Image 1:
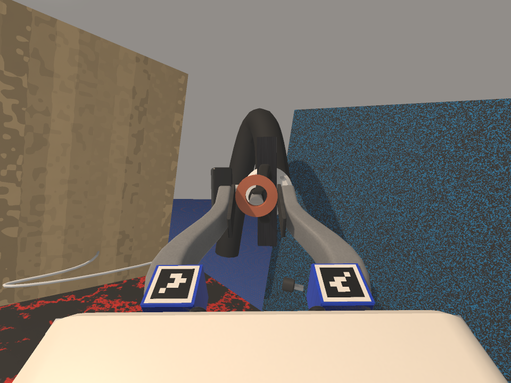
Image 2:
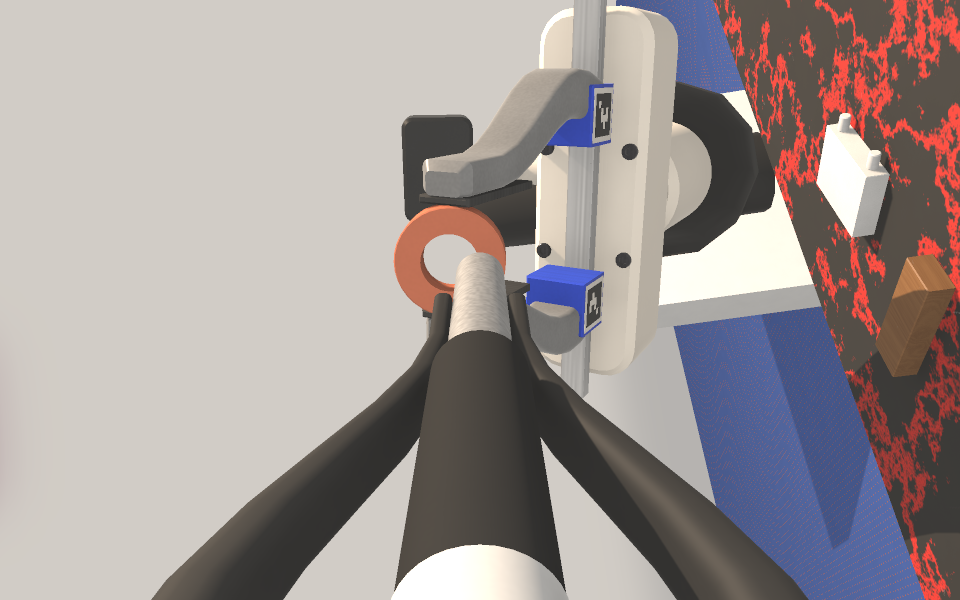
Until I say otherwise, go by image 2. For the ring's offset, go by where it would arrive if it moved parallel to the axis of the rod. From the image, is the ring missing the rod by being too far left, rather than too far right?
Yes
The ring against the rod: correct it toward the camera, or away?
toward the camera
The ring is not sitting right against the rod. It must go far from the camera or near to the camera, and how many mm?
Near to the camera, by 1 mm.
